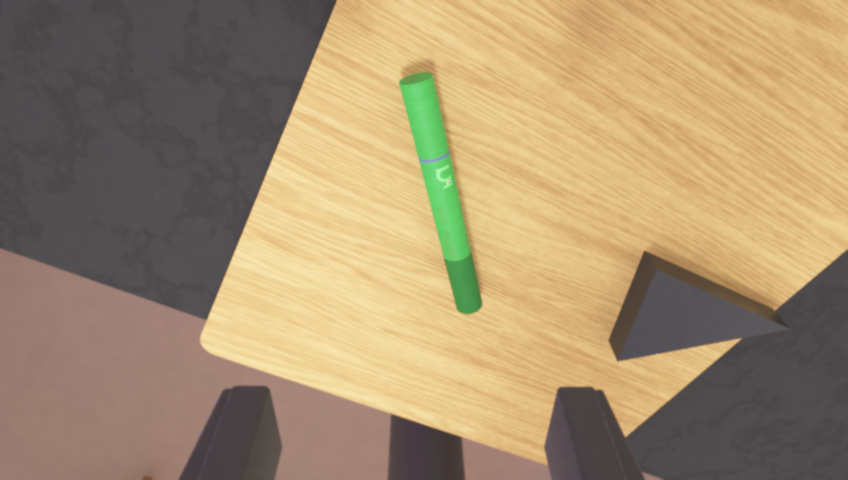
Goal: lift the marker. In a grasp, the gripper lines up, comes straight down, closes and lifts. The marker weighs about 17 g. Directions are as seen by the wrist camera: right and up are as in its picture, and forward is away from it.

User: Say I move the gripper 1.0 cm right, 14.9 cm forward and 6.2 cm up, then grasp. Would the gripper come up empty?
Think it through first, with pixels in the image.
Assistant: Open fingertips: (372, 209) and (501, 210)
Their height above the table: 0.4 cm
Way in: clear.
The fingers overlap it by 1.2 cm from their tips.
Width at the pads: 2.0 cm
Once gripped, the pads press on it head-on.
Weight: about 17 g
Center of mass: (446, 207), 0.4 cm horizontally from the middle of where it's gripped
The pads can hold that.
Answer: No

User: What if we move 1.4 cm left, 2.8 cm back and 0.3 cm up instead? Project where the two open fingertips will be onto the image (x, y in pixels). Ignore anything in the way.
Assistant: (166, 453) and (512, 453)

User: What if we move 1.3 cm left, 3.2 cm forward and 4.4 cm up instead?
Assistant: (265, 243) and (485, 245)
